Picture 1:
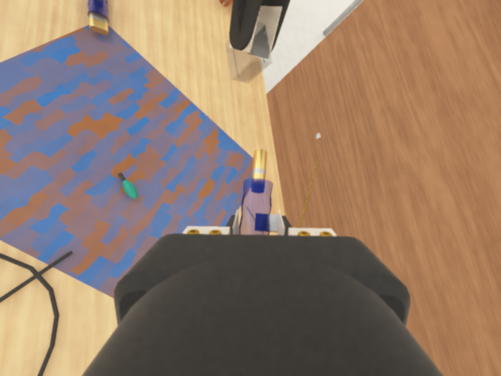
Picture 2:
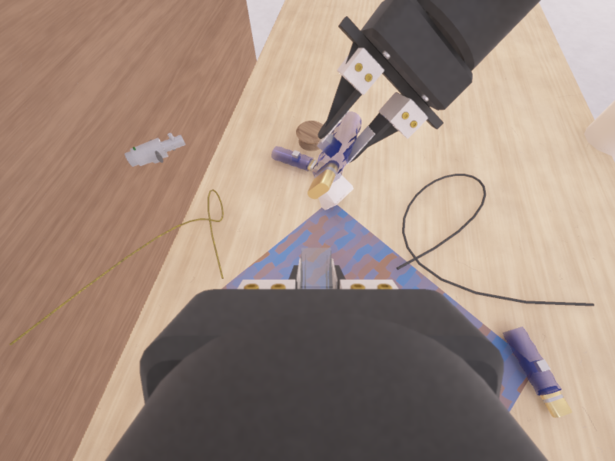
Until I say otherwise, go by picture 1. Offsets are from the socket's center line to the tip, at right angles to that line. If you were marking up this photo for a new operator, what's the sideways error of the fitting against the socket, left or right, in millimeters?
Left, 3.7 mm

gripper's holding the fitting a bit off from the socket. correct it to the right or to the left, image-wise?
to the right

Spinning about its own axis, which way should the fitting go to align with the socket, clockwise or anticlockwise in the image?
It should go clockwise.

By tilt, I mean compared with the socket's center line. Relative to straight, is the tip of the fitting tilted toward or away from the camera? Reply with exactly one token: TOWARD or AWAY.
AWAY

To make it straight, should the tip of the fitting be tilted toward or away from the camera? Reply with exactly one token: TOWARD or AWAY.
TOWARD

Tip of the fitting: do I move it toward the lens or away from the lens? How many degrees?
Toward the lens, 14°

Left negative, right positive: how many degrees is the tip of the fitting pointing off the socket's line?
13°

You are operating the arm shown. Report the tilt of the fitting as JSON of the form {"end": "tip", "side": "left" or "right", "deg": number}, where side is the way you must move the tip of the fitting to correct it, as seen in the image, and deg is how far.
{"end": "tip", "side": "left", "deg": 13}

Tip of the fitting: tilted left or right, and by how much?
Right by 13°

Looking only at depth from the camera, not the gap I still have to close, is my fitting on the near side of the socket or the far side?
It's on the far side.

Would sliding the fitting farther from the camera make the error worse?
Yes
